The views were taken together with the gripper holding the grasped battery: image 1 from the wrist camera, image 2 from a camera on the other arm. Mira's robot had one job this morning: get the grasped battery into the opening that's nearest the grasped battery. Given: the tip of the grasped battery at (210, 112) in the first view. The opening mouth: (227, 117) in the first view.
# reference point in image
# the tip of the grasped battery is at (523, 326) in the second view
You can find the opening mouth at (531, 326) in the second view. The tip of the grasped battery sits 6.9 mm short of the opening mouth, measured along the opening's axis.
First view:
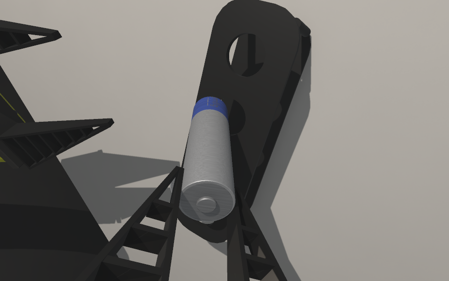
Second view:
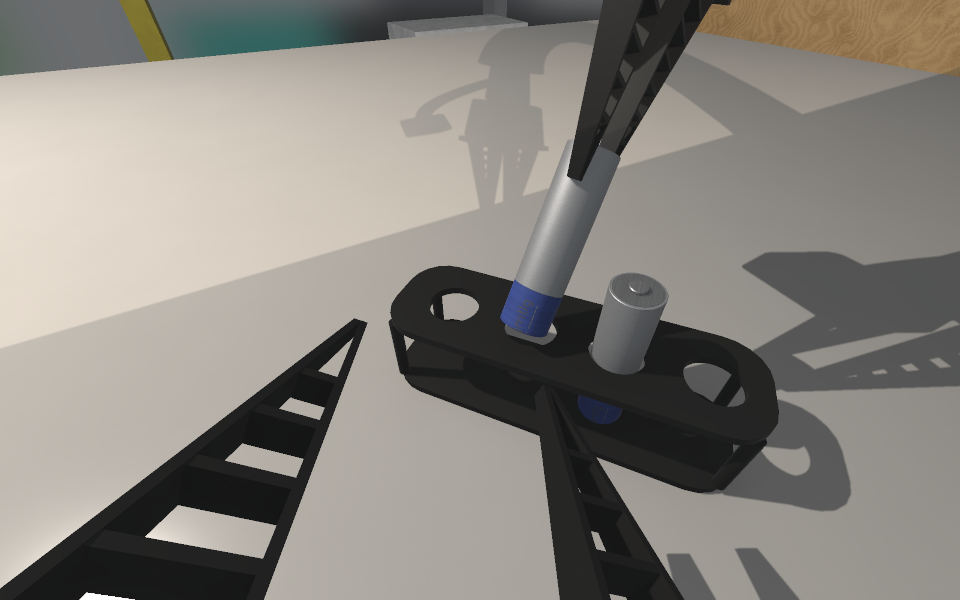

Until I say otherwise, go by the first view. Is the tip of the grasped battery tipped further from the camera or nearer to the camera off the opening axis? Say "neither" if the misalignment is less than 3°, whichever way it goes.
further
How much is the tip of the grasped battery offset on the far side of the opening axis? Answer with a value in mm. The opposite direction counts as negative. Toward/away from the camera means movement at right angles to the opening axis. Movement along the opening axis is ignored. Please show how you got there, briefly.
The first view: tip at (210, 112), opening at (227, 117)
The second view: tip at (523, 326), opening at (531, 326)
Let g be the gap along the axis, d the offset away from the first view's camera, and s the offset downward in the first view
s ≈ -5.5 mm
In the first view it looks 7.7 mm out along the axis: 0.46 g + 0.89 d + 0.04 s = 7.7
In the second view it looks -0.3 mm out along the axis: 0.7 g - 0.65 d + 0.3 s = -0.3
Solving: g = 6.9 mm, d = 5.3 mm
Answer: 5.3
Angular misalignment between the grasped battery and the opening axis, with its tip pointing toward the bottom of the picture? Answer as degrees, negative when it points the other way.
-25
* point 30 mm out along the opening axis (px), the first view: (199, 128)
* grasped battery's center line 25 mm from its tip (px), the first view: (209, 136)
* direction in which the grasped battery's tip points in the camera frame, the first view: [-0.03, -0.53, 0.85]
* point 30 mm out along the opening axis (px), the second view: (537, 265)
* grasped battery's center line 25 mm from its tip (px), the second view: (548, 262)
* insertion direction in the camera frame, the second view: [0.00, 0.75, 0.67]
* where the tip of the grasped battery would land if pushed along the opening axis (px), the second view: (522, 338)
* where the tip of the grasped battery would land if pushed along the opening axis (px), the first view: (216, 110)
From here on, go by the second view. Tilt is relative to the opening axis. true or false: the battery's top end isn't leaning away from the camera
false
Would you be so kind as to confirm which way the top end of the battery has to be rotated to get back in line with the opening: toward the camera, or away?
Toward
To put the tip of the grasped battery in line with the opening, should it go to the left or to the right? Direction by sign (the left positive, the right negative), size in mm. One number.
-2.9
